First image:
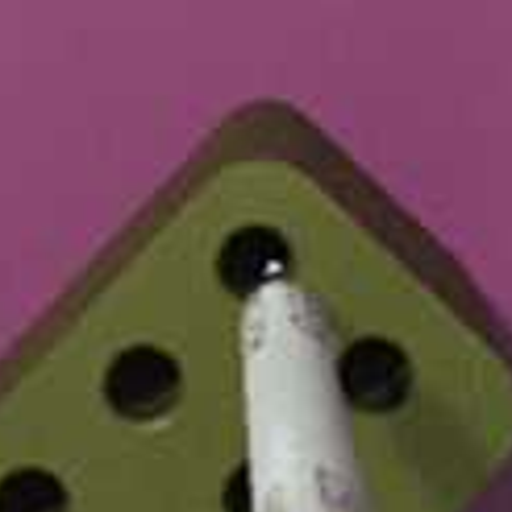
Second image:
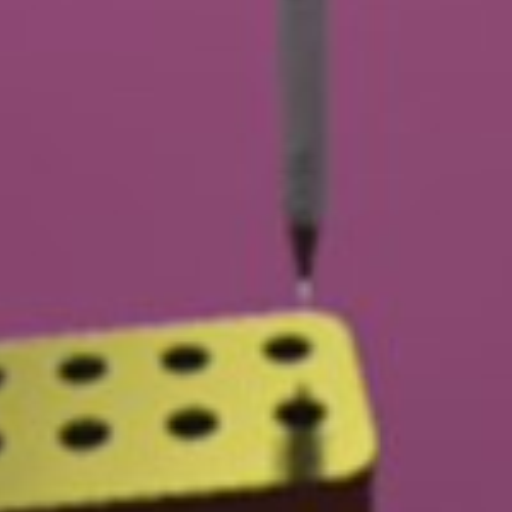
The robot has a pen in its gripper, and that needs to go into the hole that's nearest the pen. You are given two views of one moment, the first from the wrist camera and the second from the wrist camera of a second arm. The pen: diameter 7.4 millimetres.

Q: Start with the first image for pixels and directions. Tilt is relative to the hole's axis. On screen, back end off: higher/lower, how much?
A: Lower, 2°
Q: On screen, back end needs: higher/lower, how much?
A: Higher, 2°
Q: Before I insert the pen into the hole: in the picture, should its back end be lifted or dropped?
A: Lifted
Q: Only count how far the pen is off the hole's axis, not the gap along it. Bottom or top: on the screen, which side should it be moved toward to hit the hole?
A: bottom
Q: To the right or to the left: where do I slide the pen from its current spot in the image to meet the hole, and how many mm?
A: To the left, 2.0 mm
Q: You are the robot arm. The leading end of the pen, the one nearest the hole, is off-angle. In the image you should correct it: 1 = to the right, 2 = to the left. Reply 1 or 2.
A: 1
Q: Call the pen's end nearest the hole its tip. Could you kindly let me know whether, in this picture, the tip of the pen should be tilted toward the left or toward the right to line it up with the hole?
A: The tip should be tilted toward the right.
